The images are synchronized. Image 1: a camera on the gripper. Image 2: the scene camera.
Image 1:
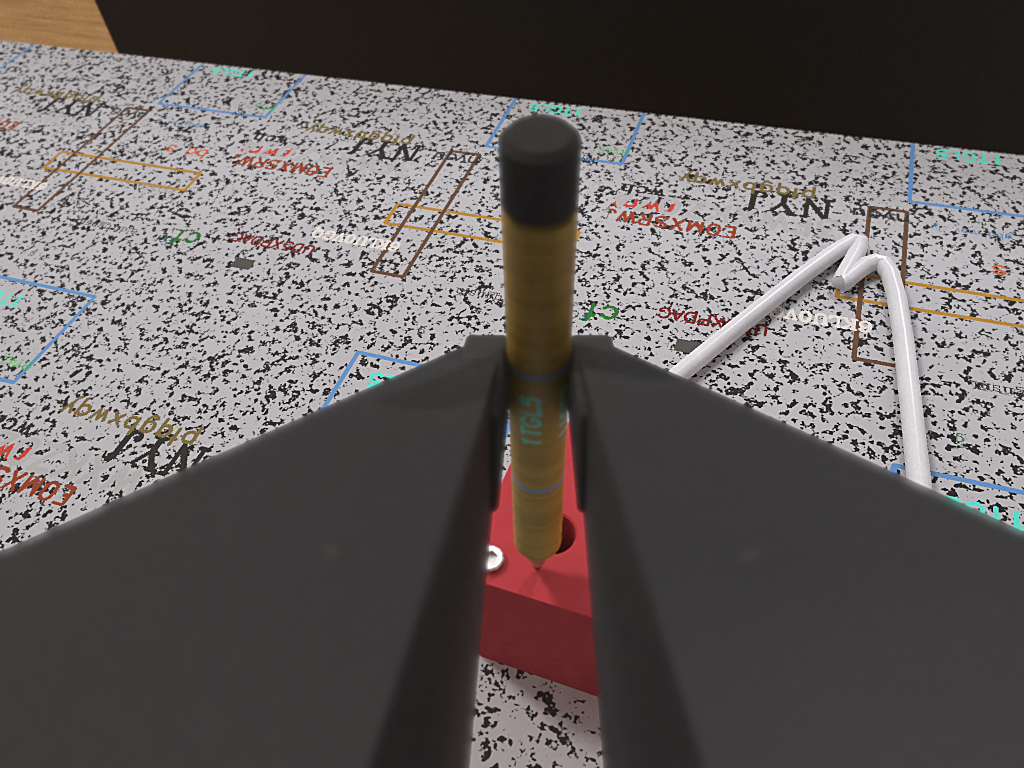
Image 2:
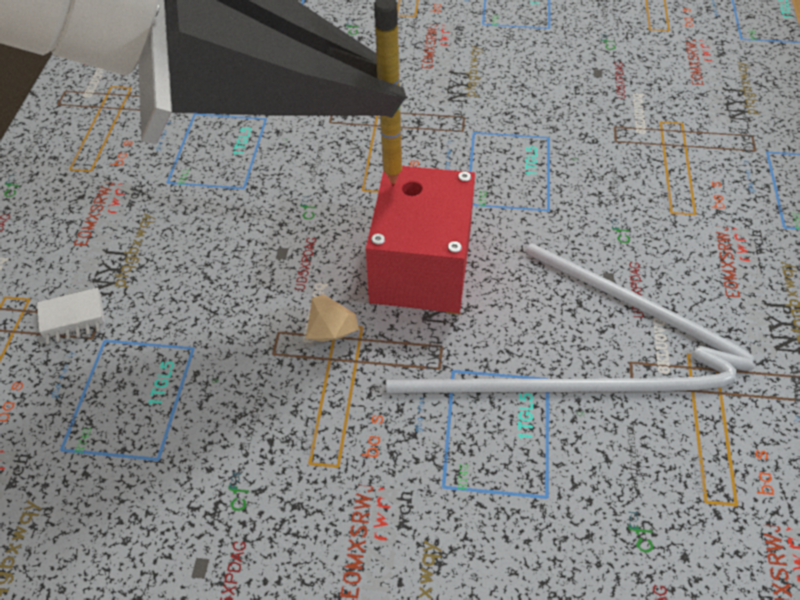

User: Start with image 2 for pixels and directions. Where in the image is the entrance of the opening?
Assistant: [411, 188]
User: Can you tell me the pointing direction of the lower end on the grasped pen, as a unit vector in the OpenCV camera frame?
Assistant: [0.02, 0.57, 0.82]
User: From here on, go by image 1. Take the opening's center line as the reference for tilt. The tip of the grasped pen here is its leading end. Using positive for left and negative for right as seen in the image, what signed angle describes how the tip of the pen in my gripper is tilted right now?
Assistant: 3°
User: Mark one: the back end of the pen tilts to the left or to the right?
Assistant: right
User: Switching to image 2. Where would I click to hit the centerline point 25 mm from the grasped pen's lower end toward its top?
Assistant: [391, 152]
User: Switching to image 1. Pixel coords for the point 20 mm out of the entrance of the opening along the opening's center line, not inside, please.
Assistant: [549, 484]
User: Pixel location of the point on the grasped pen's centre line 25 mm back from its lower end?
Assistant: [537, 510]
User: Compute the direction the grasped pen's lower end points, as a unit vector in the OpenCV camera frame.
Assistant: [0.02, 0.64, 0.77]
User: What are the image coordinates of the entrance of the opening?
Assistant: [552, 532]
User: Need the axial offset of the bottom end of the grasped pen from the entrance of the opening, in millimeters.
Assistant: 0.2
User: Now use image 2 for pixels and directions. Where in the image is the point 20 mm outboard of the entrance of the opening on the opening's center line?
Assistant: [411, 159]
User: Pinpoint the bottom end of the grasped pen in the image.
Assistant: [393, 186]
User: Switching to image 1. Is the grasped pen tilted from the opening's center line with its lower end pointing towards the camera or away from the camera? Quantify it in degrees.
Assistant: 2 degrees away
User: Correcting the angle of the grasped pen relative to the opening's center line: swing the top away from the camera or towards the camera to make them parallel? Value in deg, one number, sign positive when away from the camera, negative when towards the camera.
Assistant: 2
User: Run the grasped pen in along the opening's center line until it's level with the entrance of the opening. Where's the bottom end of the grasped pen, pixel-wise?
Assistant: [537, 568]
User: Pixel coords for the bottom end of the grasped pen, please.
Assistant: [537, 568]
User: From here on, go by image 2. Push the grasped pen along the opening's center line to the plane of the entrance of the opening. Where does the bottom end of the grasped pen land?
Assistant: [393, 186]
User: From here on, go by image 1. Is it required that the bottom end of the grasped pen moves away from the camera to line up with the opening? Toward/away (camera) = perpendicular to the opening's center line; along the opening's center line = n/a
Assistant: yes
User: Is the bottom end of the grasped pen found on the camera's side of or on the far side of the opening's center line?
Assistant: camera's side
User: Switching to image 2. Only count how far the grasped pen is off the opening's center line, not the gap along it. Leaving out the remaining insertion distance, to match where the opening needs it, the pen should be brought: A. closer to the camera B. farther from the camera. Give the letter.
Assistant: A
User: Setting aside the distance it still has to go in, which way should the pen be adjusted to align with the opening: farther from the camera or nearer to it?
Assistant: Nearer
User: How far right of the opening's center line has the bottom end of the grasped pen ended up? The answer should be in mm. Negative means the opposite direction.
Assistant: -9.8
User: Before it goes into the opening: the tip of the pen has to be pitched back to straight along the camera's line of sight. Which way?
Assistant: Toward the lens
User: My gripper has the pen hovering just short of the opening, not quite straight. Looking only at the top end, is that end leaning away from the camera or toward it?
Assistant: Toward the camera.
